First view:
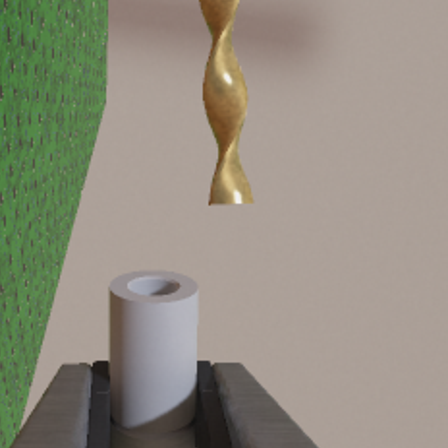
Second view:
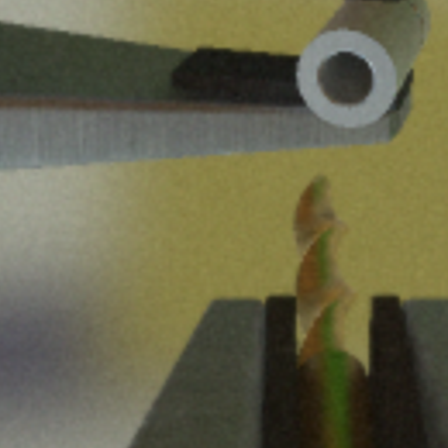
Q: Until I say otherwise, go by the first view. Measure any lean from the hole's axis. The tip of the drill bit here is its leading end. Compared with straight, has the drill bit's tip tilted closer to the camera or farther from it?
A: Closer to the camera.

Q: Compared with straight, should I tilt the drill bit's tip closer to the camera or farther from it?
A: Farther from the camera.

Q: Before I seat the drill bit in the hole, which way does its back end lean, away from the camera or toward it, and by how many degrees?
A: Away from the camera, by 15 degrees.

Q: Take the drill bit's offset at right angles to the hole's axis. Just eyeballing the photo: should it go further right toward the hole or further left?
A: It should go further left.

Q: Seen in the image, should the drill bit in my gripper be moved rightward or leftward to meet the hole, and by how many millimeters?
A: Leftward, 10 mm

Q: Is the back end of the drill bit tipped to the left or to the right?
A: left

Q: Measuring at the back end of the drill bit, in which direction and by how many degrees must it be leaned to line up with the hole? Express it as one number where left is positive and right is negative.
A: -4°

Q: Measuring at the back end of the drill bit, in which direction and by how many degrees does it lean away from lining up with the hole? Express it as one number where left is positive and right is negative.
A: +4°
